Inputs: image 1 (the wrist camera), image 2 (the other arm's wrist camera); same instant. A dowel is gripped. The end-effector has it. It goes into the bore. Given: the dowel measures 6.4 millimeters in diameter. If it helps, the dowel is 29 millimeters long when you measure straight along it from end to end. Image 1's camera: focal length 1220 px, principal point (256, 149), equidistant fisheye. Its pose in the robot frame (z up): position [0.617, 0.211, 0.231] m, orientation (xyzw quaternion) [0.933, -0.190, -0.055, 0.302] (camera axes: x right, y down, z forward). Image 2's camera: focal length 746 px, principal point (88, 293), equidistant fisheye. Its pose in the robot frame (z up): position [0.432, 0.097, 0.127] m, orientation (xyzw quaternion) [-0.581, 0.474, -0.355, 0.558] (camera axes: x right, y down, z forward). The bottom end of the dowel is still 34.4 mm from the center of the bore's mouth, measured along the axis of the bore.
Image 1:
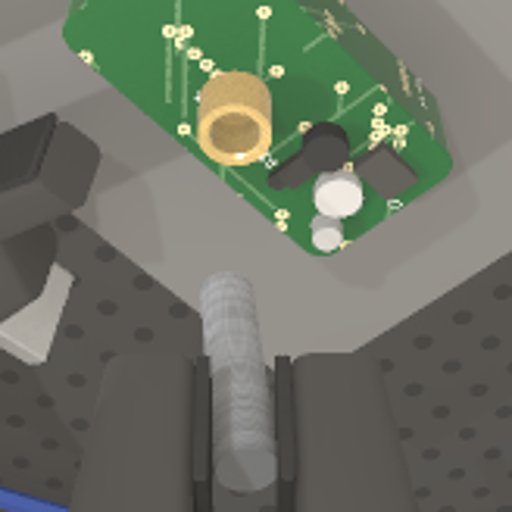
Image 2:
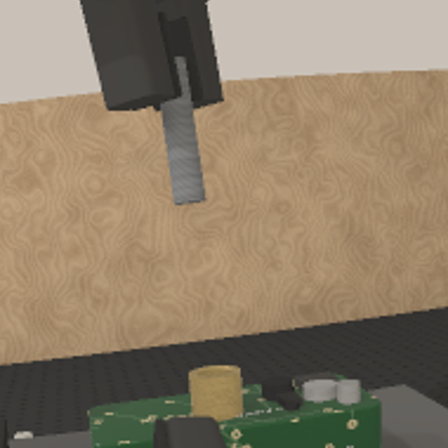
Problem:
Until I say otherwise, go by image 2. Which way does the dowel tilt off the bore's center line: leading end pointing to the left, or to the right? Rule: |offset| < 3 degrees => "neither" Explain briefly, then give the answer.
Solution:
Leading end at (190, 202)
20 mm back along its center line: (175, 104)
If it were straight, that would be at (178, 101)
The difference has a component of 2.8 px to the left
At about 5.03 px/mm, that's 2.8 / 5.03 = 0.6 mm
Its tail end leans asin(0.6 / 20) = 2° that way, so its leading end points to the right
Answer: neither

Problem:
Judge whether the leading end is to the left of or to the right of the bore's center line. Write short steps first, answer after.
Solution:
Leading end at (190, 202), bore at (214, 371)
Gap along the axis ≈ 34.4 mm
Pushed straight in, it lands at (206, 372)
Its miss has a component of 7.9 px to the left
Scale that way ≈ 4.92 px/mm
Offset = 7.9 / 4.92 = 1.6 mm
Answer: left

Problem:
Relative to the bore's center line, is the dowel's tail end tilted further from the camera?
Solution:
yes
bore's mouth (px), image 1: (235, 135)
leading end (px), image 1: (227, 293)
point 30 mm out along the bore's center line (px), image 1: (234, 277)
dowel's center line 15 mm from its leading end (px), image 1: (236, 377)
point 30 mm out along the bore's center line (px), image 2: (200, 223)
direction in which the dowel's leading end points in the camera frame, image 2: [0.13, 0.99, 0.01]
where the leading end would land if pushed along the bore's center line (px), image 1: (228, 127)
